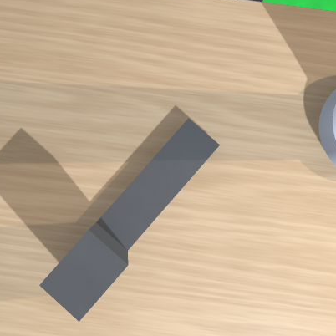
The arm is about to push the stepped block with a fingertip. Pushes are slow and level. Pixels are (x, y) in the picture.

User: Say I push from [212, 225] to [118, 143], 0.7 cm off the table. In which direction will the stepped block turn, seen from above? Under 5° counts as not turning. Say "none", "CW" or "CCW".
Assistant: CCW
